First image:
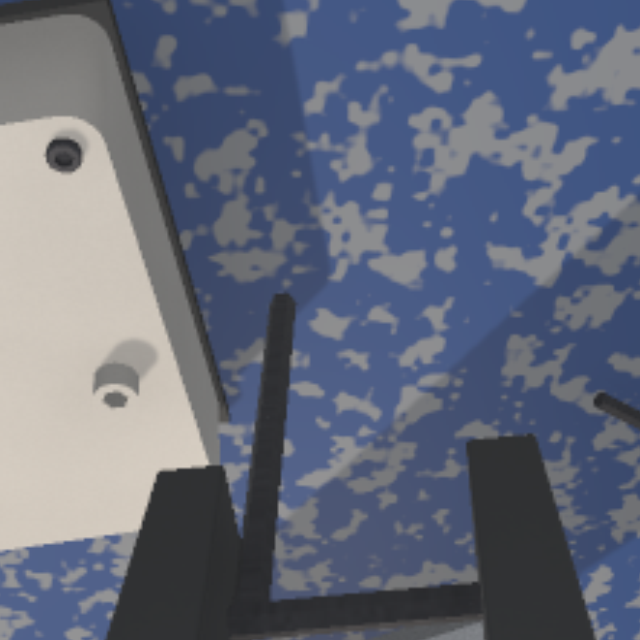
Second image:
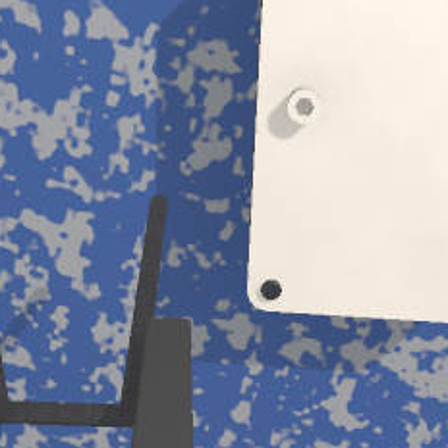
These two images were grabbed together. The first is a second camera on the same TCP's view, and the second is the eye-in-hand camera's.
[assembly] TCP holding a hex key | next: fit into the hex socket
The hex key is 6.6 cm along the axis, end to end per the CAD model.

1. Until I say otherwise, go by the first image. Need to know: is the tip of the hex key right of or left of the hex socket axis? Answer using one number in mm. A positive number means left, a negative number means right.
-24.3
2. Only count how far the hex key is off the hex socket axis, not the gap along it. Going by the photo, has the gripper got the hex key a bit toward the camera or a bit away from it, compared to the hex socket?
A bit toward the camera, 25.2 mm.
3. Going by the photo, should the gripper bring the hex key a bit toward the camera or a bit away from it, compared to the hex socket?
A bit away from the camera, 25.2 mm.
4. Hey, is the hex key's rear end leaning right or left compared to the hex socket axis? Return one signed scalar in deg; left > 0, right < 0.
7
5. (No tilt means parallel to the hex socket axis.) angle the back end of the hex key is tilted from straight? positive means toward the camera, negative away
+14°
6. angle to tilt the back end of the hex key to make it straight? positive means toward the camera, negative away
-14°
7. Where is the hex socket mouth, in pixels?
(115, 399)
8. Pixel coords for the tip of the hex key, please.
(283, 303)
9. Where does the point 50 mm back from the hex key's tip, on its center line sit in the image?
(259, 530)
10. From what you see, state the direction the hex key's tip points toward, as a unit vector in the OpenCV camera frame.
[0.01, -0.59, 0.81]
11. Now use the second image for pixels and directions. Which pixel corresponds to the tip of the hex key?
(158, 201)
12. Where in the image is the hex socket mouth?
(304, 107)
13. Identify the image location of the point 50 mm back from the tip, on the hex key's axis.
(137, 357)
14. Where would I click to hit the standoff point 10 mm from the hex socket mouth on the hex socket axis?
(304, 116)
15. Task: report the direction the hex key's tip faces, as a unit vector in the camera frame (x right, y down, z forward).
[0.00, -0.66, 0.75]
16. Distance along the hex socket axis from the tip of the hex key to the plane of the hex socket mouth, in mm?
5.8 mm
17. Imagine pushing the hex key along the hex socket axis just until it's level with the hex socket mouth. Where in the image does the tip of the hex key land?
(162, 193)
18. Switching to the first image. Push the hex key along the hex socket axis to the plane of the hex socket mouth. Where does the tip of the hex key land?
(280, 274)
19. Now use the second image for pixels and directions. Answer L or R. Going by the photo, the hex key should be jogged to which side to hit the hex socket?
R
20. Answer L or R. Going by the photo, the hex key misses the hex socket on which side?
L
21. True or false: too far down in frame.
True
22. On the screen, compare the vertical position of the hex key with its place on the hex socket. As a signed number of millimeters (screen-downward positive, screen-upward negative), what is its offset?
+18.5 mm
